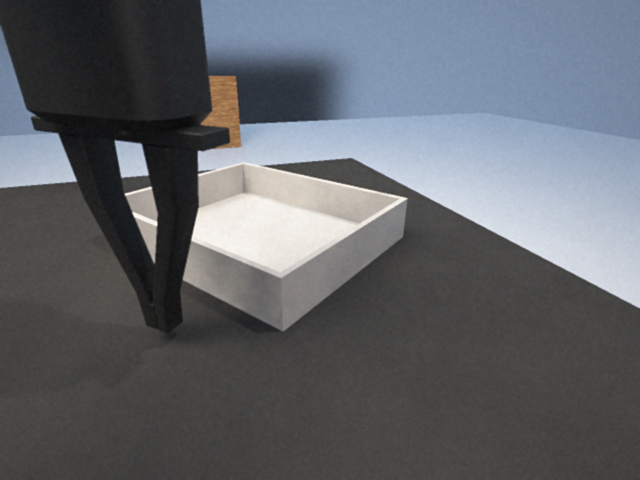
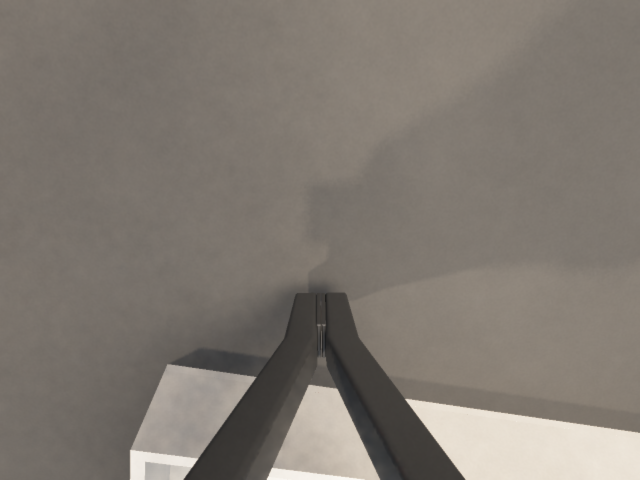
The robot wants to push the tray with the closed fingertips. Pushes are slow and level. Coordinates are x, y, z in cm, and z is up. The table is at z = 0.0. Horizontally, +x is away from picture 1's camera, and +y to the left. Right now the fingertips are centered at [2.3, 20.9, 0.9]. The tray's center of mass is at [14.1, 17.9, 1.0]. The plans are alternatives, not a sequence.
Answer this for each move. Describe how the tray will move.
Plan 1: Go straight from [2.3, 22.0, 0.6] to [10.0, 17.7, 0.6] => It slides, and turns counterclockwise by about 10° (seen from above).
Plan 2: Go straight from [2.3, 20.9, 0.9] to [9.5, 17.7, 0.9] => It slides, and turns counterclockwise by about 10° (seen from above).
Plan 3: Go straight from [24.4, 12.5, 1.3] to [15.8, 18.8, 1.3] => It slides, and turns counterclockwise by about 15° (seen from above).
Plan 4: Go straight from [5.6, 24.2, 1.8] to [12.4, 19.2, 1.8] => It slides along with almost no turn.
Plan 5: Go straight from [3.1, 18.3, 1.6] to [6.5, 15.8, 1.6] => It slides, and turns counterclockwise by about 10° (seen from above).
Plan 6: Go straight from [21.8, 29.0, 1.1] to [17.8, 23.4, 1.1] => It slides along with almost no turn.
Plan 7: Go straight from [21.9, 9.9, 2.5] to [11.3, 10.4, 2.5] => It slides, and turns clockwise by about 25° (seen from above).
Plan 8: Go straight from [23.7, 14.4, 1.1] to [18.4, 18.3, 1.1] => It slides, and turns counterclockwise by about 15° (seen from above).
